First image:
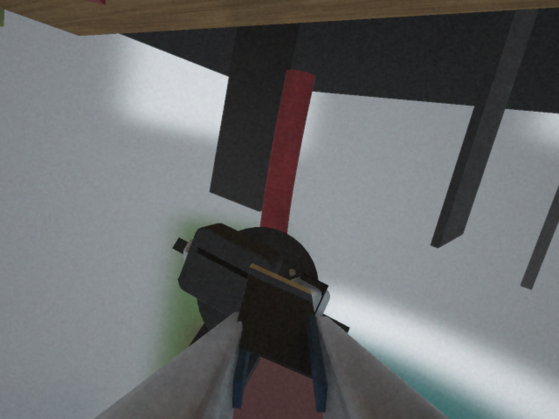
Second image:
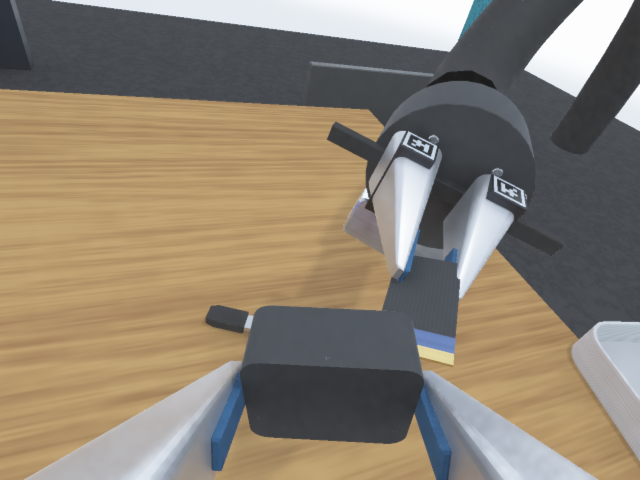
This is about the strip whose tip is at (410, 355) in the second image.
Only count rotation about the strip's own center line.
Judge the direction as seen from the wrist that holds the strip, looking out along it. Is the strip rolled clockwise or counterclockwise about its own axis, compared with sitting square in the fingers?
clockwise

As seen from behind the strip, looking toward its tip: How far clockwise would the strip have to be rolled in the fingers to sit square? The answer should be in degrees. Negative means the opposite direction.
-23
